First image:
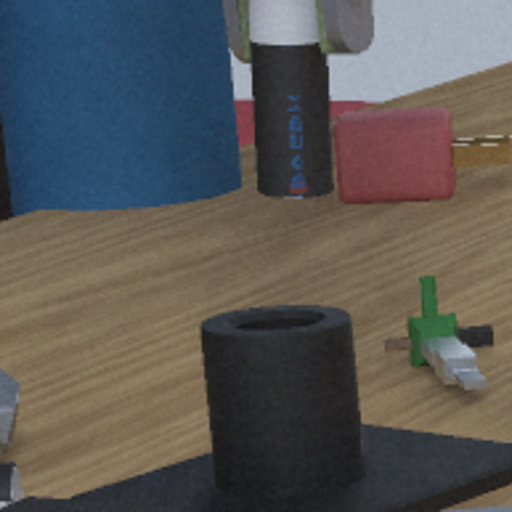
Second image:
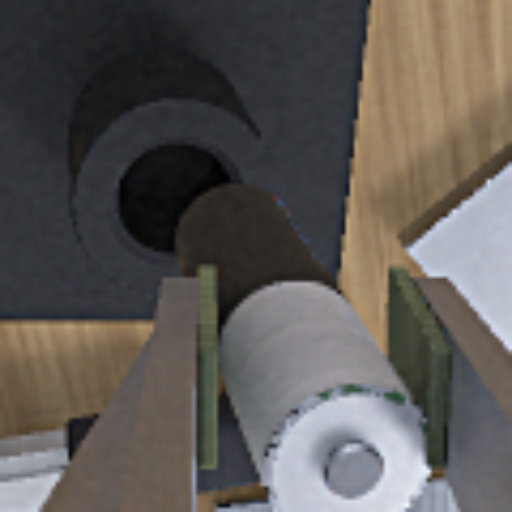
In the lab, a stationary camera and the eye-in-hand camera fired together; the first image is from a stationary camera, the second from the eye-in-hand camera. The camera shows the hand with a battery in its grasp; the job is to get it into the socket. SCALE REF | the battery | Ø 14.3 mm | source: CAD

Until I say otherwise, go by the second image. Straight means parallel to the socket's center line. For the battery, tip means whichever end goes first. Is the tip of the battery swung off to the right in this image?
No.
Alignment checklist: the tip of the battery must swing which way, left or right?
right
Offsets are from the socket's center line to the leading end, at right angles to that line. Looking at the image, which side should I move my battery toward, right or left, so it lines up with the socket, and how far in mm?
Left, 6 mm
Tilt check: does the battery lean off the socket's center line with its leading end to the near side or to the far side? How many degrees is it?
1° to the near side
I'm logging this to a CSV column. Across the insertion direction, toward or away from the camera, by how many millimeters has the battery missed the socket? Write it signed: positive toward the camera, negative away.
2
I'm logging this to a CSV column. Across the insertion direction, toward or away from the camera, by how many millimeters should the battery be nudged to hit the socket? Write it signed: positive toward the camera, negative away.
-2
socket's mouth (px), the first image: [275, 319]
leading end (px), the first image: [295, 191]
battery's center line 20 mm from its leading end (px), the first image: [290, 86]
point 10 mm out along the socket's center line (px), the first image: [270, 268]
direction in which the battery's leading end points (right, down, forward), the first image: [-0.02, 0.94, 0.34]
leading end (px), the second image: [234, 240]
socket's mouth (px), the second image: [176, 203]
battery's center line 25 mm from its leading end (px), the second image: [281, 331]
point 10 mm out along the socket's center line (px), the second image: [183, 229]
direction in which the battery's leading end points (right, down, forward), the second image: [-0.17, -0.36, 0.92]
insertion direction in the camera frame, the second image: [-0.11, -0.36, 0.93]
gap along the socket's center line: 24 mm
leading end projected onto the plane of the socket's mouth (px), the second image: [210, 174]
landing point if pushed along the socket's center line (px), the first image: [307, 317]
